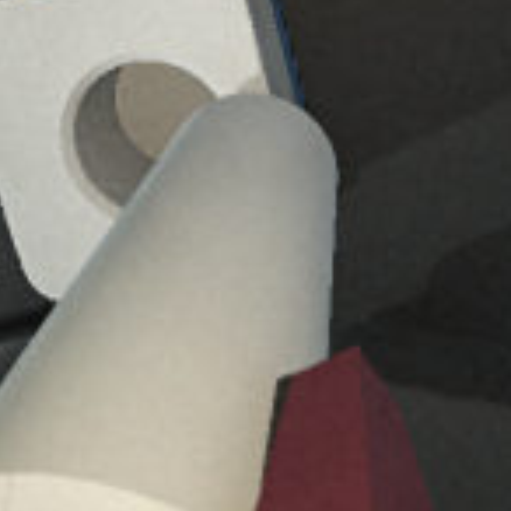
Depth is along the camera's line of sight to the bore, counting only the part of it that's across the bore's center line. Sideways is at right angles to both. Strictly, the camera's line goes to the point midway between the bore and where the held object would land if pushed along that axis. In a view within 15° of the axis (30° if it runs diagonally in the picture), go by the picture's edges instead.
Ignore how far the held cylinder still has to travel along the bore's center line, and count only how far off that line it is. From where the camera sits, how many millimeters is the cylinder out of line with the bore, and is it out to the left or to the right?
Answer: 18.7 mm, to the right
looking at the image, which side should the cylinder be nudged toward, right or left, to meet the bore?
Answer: left
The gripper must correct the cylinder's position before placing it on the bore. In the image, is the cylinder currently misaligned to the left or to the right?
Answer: To the right
